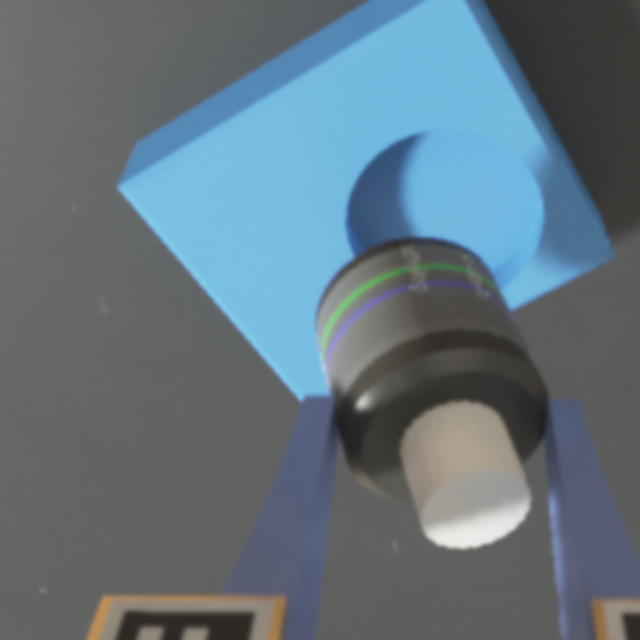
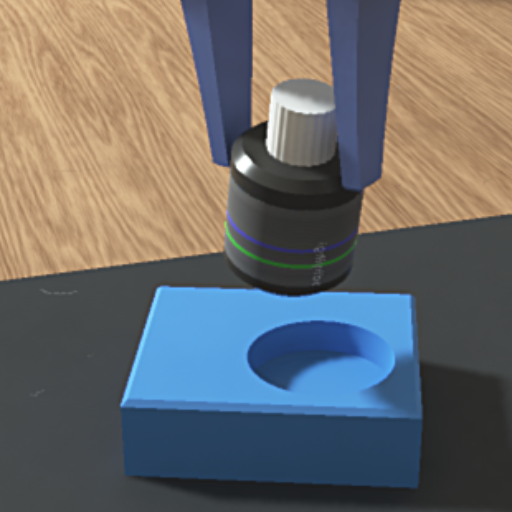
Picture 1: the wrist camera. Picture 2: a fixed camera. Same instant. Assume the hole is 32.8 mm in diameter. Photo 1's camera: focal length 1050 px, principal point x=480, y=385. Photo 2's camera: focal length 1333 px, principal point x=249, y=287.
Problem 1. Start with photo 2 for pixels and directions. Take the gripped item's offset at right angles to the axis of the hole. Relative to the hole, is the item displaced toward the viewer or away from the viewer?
Away from the viewer
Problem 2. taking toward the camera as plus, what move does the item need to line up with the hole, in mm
+2 mm
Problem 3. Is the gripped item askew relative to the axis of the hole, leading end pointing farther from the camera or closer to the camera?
Farther
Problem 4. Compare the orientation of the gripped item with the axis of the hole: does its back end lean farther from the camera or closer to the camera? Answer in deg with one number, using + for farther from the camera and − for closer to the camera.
-10
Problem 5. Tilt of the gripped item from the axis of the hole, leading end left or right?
Left
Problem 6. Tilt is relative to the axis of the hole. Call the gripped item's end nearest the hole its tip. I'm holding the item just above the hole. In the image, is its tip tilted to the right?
No
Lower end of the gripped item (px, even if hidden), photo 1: x=406, y=307
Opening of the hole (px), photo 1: x=445, y=223
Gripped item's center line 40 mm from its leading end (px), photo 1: x=474, y=502
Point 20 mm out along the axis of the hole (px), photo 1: x=453, y=284
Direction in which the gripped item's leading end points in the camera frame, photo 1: [-0.26, -0.65, 0.71]
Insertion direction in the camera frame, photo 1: [-0.09, -0.59, 0.81]
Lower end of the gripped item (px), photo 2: x=287, y=262
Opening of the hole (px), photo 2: x=320, y=356
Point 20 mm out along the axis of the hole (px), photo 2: x=322, y=275
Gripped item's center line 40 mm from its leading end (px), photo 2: x=306, y=100
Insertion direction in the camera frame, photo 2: [0.01, 0.89, 0.46]
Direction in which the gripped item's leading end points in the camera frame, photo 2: [-0.07, 0.79, 0.61]
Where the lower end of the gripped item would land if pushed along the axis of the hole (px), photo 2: x=286, y=351
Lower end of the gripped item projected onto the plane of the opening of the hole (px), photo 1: x=401, y=237
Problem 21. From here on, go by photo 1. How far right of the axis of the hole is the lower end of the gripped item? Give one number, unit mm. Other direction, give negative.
-7
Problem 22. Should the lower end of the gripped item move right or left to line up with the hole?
Right
